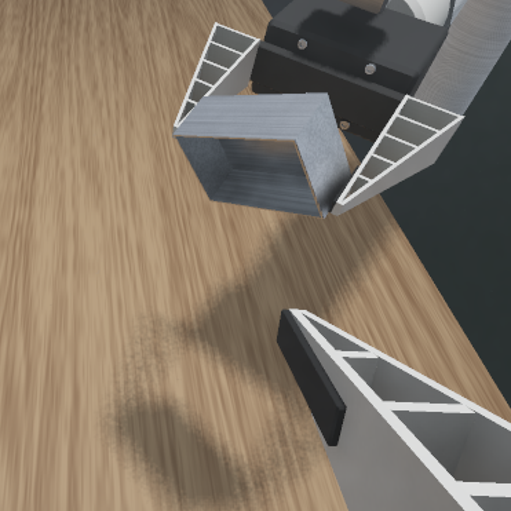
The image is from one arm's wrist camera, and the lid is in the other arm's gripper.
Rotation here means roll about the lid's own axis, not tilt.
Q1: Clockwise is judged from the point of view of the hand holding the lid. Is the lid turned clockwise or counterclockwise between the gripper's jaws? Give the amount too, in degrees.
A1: 29° clockwise
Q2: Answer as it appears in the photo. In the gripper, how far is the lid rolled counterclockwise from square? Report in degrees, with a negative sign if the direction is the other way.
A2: +29
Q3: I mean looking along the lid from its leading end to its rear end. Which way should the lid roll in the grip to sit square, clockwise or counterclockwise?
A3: clockwise
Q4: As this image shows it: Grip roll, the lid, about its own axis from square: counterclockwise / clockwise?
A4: counterclockwise
